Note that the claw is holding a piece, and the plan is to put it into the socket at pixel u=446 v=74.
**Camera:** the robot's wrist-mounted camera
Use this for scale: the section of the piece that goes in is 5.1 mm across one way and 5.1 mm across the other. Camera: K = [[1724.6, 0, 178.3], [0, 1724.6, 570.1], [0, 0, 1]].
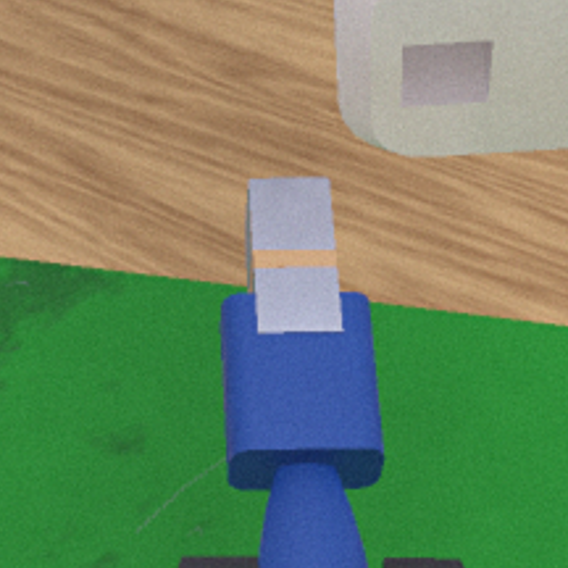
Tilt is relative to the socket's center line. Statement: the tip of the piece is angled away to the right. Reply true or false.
false

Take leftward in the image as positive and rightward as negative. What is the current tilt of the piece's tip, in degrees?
2°

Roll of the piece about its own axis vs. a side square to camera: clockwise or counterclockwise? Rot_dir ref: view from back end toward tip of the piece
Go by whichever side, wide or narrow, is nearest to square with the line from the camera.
Clockwise

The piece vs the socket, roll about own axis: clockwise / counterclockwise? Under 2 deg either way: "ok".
Clockwise

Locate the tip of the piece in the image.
[285, 202]

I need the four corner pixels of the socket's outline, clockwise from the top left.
[402, 46], [493, 40], [487, 102], [401, 107]

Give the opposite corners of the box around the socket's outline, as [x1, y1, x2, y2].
[401, 40, 493, 107]

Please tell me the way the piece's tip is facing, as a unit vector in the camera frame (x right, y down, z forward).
[-0.03, -0.89, 0.45]

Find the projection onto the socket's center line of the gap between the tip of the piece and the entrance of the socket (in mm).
10 mm

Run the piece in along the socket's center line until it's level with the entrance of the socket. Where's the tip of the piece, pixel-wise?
[282, 88]
